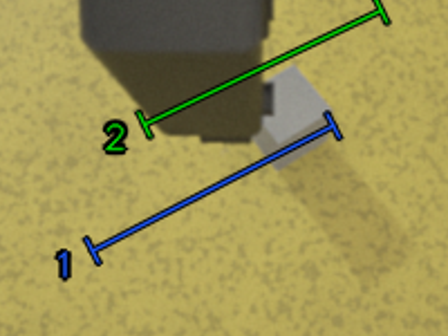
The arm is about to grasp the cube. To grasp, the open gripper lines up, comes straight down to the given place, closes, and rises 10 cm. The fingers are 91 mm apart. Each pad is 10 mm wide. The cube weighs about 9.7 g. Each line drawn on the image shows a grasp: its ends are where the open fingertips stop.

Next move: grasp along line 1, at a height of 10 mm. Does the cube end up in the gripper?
No
